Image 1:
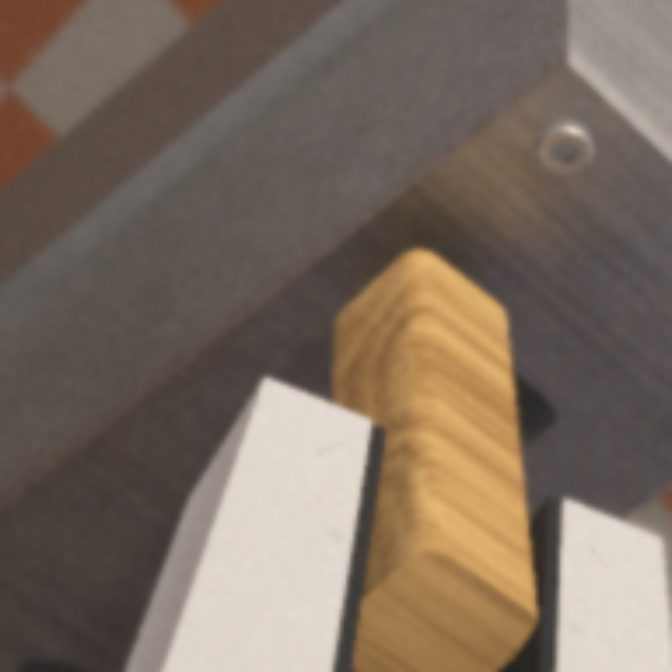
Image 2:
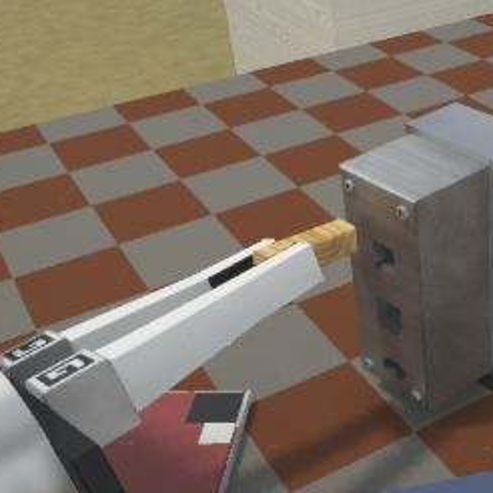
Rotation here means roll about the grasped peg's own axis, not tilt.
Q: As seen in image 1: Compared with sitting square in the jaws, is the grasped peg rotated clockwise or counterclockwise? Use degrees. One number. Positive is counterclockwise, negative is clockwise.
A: -16.5
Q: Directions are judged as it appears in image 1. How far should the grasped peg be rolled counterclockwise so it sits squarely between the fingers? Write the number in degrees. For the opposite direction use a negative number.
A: 16.5
